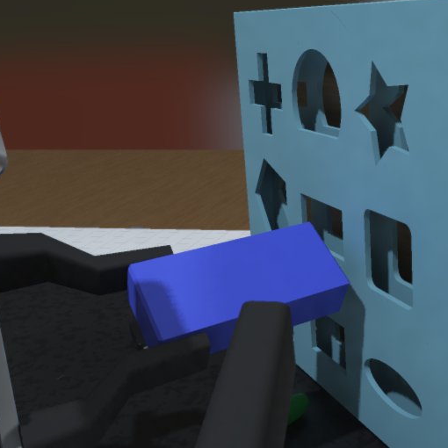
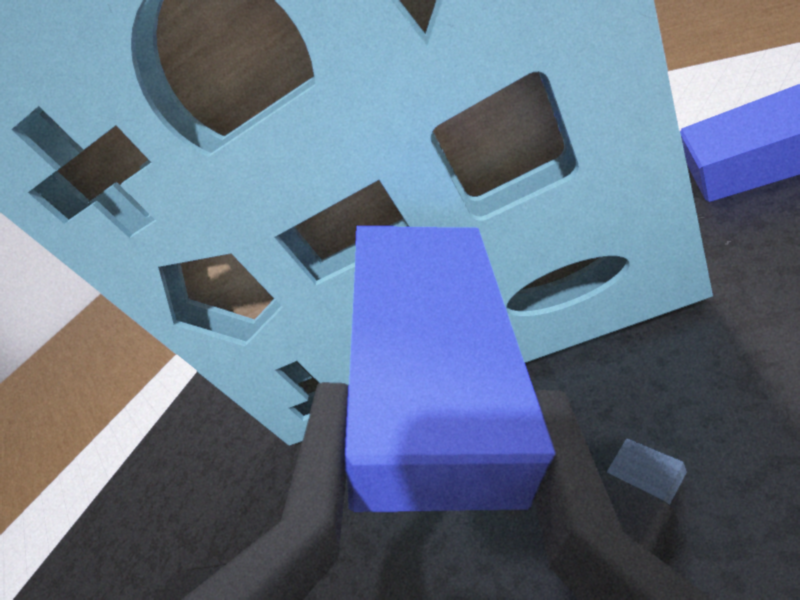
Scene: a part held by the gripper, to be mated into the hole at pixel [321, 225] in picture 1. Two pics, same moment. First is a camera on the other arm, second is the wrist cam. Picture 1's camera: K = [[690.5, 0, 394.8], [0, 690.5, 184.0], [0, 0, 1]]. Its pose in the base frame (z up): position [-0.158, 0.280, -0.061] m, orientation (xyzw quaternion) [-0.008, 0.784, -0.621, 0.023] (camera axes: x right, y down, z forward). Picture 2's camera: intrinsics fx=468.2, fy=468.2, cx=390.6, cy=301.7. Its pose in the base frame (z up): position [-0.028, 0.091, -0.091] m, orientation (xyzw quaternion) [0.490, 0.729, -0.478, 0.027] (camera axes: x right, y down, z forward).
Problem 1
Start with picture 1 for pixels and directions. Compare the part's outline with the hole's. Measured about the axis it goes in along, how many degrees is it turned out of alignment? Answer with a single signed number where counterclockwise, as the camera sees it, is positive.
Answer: -32 degrees

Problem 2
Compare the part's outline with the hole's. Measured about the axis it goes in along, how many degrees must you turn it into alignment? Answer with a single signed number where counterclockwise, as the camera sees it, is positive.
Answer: +32 degrees

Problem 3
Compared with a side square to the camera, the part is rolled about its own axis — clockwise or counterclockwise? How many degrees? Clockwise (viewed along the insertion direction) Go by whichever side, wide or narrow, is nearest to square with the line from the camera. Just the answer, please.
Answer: counterclockwise, 35 degrees

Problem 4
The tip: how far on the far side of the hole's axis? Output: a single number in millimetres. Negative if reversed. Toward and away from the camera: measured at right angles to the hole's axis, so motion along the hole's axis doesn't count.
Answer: -15.7

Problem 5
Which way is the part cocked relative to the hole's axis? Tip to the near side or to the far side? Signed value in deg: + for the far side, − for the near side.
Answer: 2

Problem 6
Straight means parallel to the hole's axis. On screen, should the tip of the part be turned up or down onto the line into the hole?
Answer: down
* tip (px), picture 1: x=326, y=265
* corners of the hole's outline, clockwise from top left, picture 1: x=300, y=193, x=341, y=210, x=344, y=261, x=303, y=239
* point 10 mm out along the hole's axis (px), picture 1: x=302, y=229
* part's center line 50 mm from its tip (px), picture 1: x=222, y=294
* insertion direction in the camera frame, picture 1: [0.84, -0.15, 0.53]
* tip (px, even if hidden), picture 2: x=415, y=251
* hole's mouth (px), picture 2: x=344, y=236
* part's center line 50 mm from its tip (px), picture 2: x=430, y=363
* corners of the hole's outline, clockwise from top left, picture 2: x=273, y=237, x=379, y=179, x=416, y=236, x=315, y=285
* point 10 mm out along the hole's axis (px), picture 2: x=341, y=252
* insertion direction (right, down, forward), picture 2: [0.02, -0.64, 0.77]
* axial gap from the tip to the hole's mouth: 9.0 mm
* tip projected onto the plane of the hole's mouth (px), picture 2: x=415, y=236
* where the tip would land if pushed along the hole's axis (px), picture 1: x=343, y=261

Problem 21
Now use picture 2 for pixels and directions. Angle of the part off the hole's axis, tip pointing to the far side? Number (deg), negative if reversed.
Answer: 0
